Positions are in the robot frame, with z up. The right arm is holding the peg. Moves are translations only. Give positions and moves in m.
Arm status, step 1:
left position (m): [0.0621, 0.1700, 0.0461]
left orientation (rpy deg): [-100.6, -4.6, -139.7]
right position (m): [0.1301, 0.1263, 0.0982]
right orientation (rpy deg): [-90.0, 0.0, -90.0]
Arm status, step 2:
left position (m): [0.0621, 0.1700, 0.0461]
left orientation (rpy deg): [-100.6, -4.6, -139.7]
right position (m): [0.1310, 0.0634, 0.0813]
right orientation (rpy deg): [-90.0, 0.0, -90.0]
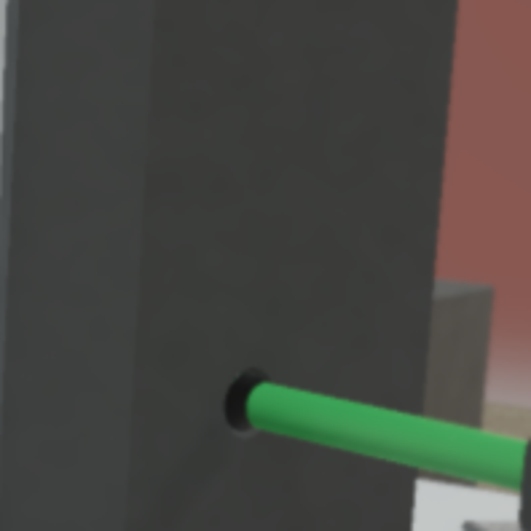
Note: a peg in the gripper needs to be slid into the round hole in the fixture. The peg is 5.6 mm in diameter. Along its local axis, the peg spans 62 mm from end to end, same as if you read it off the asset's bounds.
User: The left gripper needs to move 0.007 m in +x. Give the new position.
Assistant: [0.0691, 0.1700, 0.0461]
